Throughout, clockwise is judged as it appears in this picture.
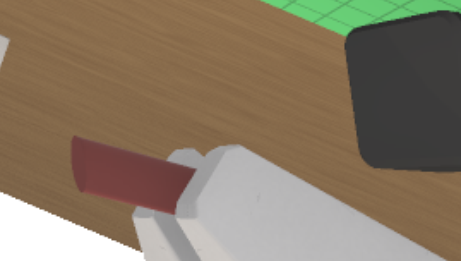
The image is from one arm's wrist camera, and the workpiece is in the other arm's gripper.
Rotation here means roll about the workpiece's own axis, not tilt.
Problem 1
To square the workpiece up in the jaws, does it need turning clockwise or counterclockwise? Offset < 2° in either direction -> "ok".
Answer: Clockwise
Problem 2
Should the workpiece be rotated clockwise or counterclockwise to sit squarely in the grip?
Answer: Clockwise
